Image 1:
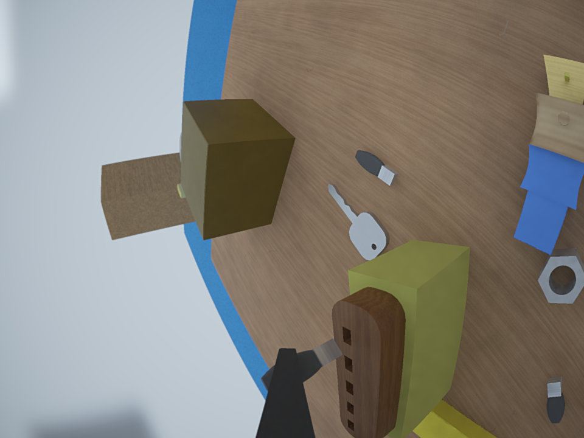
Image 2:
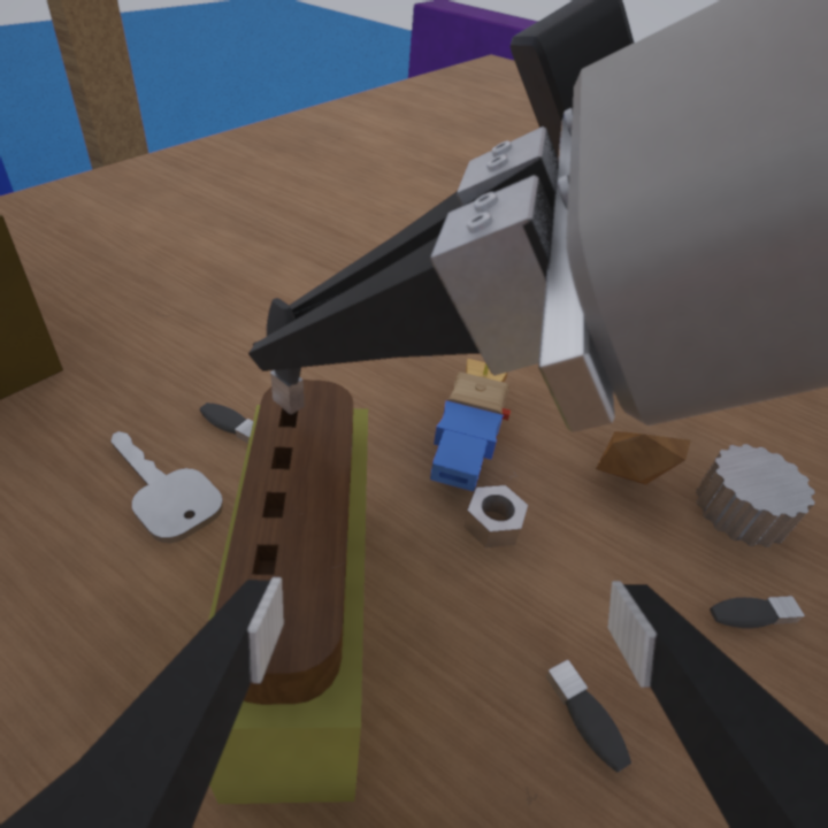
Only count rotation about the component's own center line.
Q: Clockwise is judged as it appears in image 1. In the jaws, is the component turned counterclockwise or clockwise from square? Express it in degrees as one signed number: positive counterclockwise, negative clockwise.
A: -32
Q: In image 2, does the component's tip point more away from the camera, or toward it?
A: away
